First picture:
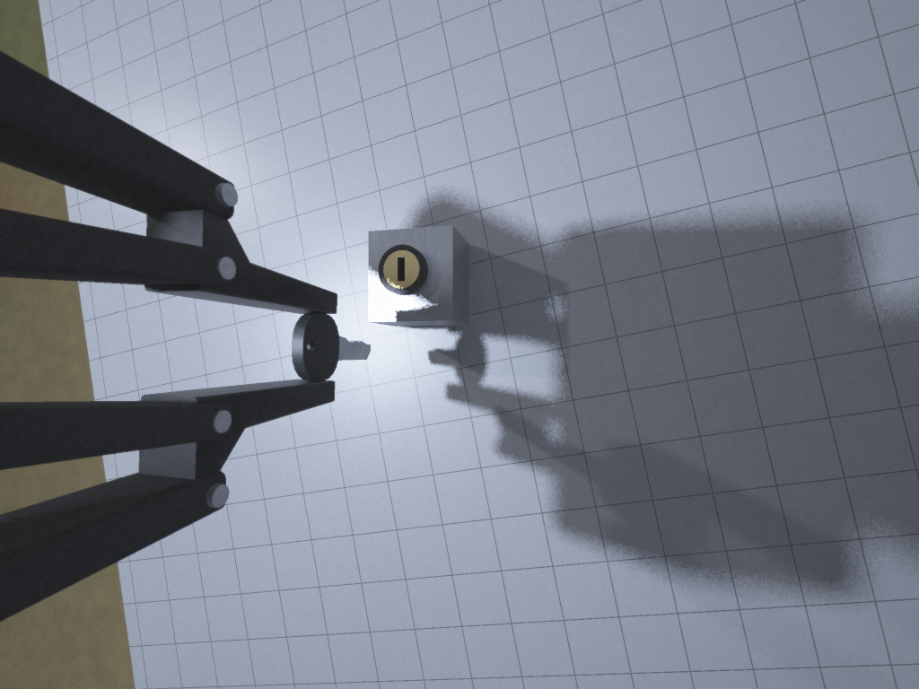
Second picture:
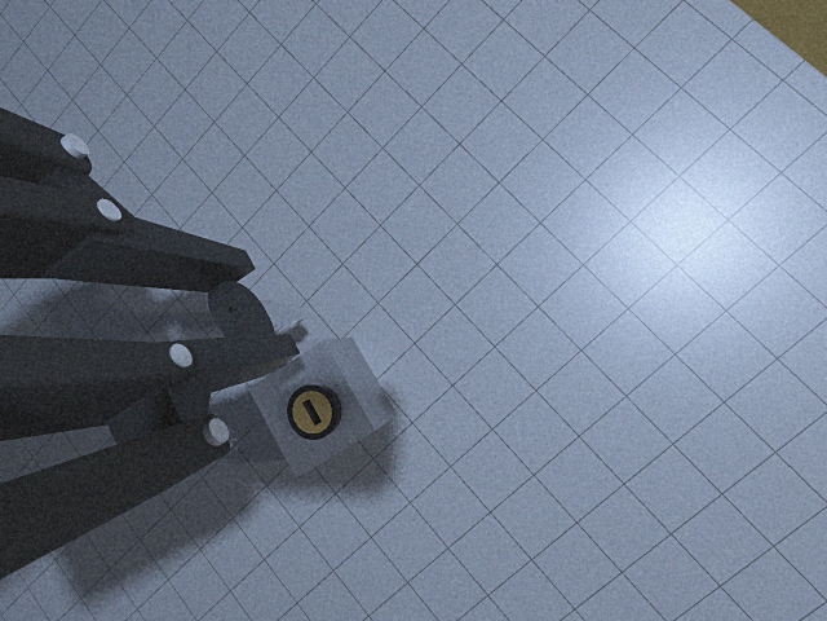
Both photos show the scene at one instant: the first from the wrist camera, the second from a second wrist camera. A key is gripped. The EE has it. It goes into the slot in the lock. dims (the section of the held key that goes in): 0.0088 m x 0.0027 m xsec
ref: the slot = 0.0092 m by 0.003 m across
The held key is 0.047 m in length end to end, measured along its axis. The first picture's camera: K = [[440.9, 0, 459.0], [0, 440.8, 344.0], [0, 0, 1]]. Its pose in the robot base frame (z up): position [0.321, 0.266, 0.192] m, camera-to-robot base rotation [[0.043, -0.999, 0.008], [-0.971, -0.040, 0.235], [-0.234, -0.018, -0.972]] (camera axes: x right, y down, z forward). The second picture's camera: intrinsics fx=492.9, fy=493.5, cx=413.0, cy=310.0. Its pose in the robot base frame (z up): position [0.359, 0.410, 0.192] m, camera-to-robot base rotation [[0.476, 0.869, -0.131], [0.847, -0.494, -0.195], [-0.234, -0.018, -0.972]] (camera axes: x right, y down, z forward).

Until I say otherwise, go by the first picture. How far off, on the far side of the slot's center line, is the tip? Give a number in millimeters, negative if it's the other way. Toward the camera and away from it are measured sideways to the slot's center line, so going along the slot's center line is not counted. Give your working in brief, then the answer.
The first picture: tip at [367, 348], slot at [401, 269]
The second picture: tip at [301, 317], slot at [312, 412]
Let g be the gap along the axis, d the offset away from the first picture's camera, and s the offset downward in the first picture
s ≈ 32.9 mm
In the first picture it looks -1.5 mm out along the axis: 0.4 g + 0.89 d - 0.22 s = -1.5
In the second picture it looks -8.2 mm out along the axis: 0.45 g - 0.89 d - 0.08 s = -8.2
Solving: g = 0.2 mm, d = 6.4 mm
Answer: +6.4

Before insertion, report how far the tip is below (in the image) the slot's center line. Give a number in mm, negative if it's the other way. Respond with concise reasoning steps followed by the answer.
Tip at [367, 348], slot at [401, 269]
Gap along the axis ≈ 0.1 mm
Pushed straight in, it lands at [367, 348]
Its miss has a component of 84.5 px down in the image
Scale that way ≈ 2.57 px/mm
Offset = 84.5 / 2.57 = 32.9 mm
Answer: +32.9
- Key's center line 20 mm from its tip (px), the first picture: [342, 347]
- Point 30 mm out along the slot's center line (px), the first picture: [367, 252]
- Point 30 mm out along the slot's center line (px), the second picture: [267, 431]
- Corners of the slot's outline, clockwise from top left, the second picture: [302, 402], [309, 398], [321, 421], [315, 425]
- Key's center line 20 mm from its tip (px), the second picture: [272, 316]
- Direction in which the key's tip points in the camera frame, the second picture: [0.23, 0.02, 0.97]
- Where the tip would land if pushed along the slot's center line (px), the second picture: [301, 317]
